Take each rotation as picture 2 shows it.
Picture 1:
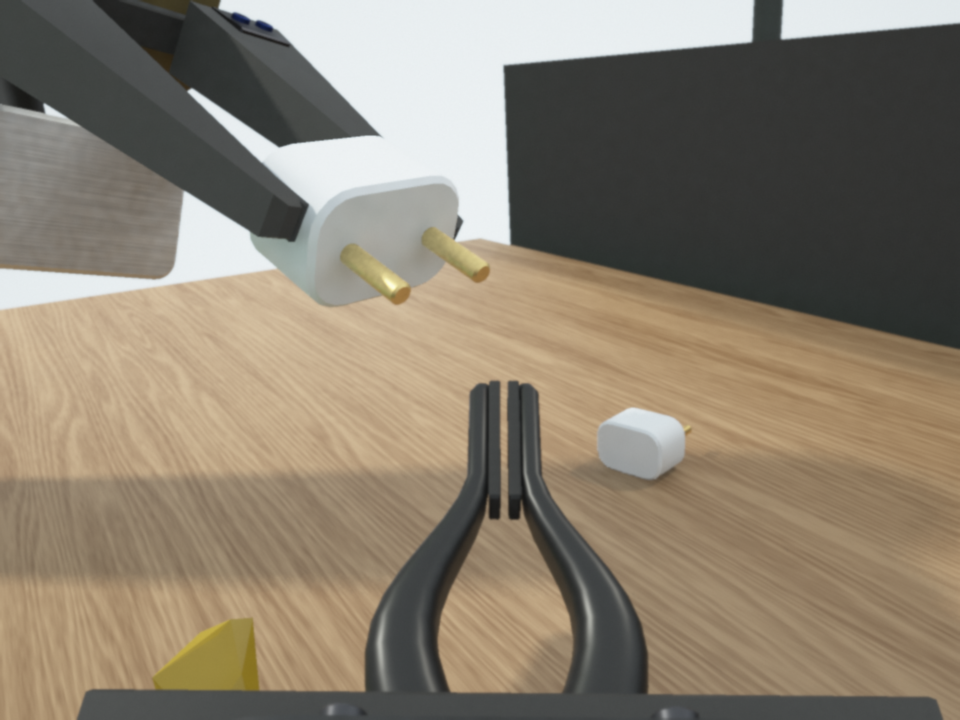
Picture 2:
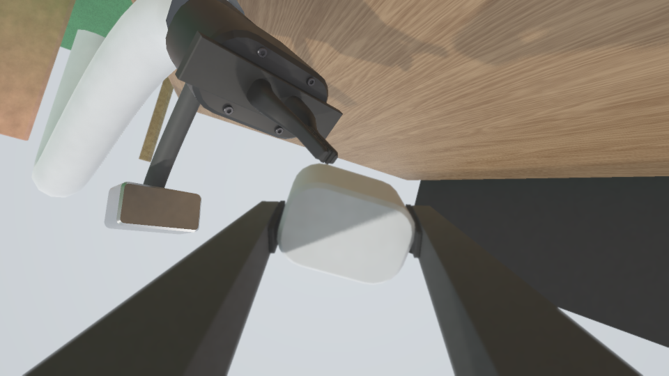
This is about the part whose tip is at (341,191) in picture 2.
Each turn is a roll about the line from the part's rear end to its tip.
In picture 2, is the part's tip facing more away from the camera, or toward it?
Away

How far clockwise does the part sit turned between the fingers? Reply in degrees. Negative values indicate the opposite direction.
16

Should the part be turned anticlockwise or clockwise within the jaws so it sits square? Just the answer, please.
Anticlockwise
